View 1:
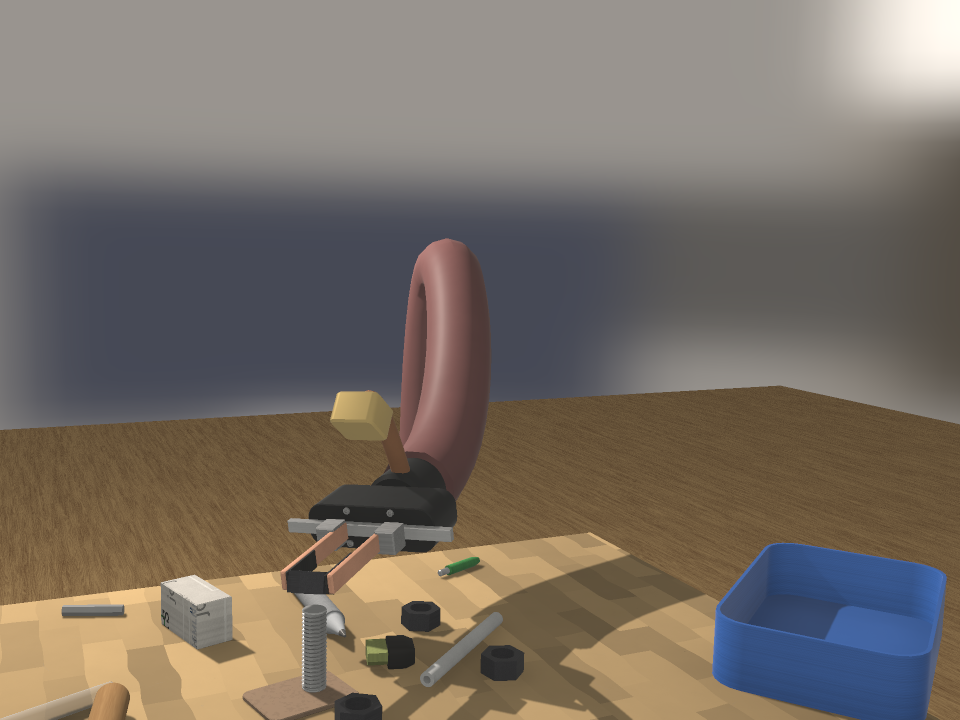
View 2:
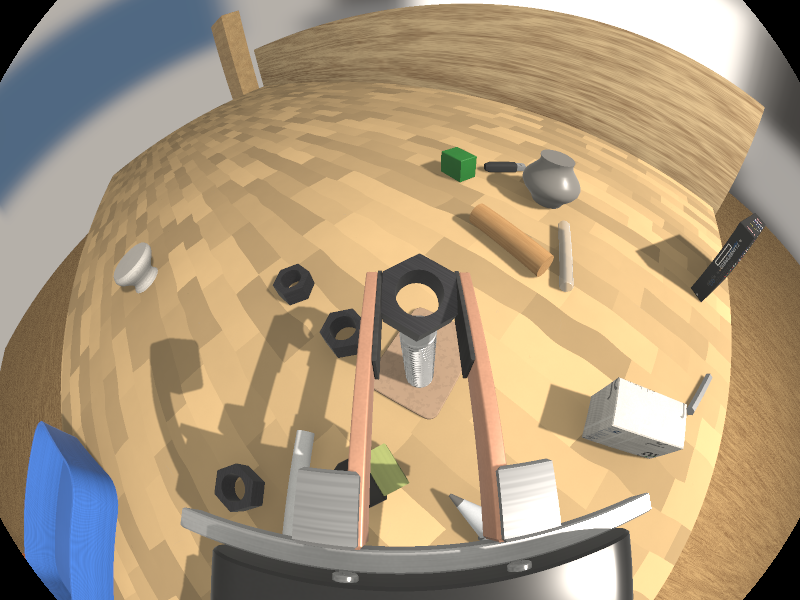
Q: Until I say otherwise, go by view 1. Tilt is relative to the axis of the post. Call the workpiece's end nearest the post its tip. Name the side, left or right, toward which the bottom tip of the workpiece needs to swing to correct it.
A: right
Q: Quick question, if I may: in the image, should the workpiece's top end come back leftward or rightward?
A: It should come back 5° leftward.
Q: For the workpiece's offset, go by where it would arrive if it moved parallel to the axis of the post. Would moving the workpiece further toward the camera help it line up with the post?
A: No
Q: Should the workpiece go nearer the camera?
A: No
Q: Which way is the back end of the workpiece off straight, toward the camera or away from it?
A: Away from the camera, by 19°.
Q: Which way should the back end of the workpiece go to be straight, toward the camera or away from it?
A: Toward the camera, by 19°.
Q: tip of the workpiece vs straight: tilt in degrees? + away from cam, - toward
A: -19°
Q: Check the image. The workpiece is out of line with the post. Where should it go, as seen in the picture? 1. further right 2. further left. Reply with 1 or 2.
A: 1
